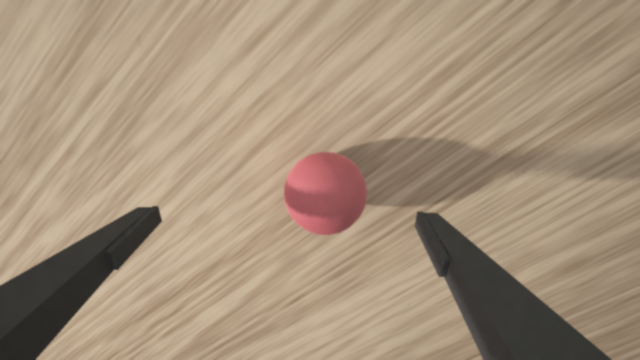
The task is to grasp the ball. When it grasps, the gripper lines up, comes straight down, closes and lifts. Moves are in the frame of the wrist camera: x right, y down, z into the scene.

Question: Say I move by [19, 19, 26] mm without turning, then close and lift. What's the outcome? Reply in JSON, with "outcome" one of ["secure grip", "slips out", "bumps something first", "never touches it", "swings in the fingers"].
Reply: {"outcome": "never touches it"}

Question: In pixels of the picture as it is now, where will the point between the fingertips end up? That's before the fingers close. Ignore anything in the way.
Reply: [331, 248]

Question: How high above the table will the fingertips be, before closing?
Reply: 25 mm

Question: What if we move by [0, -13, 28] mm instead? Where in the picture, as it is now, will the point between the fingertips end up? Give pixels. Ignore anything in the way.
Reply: [293, 183]

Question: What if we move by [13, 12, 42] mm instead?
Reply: [319, 228]

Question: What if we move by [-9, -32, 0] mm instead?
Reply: [266, 137]
